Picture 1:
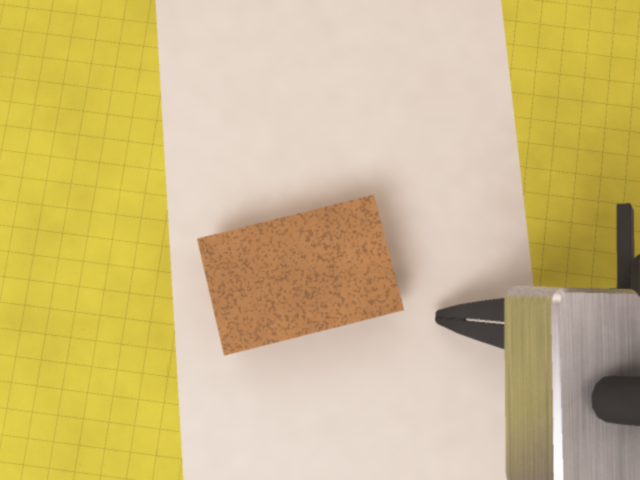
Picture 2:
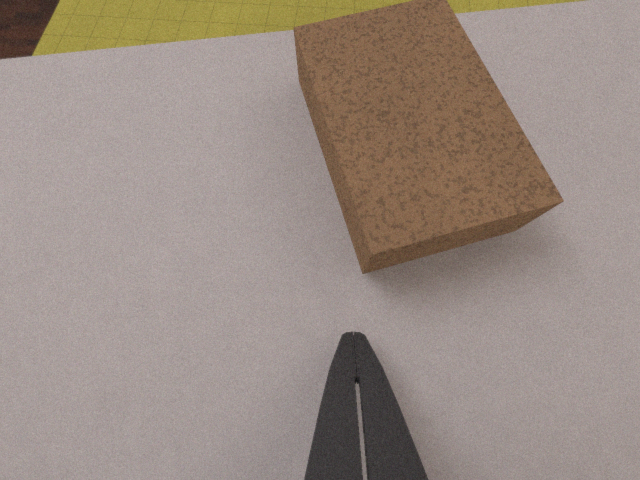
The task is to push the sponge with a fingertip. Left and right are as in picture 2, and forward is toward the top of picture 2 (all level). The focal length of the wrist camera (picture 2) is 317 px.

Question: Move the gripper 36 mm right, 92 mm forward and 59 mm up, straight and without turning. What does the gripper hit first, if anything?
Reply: The sponge
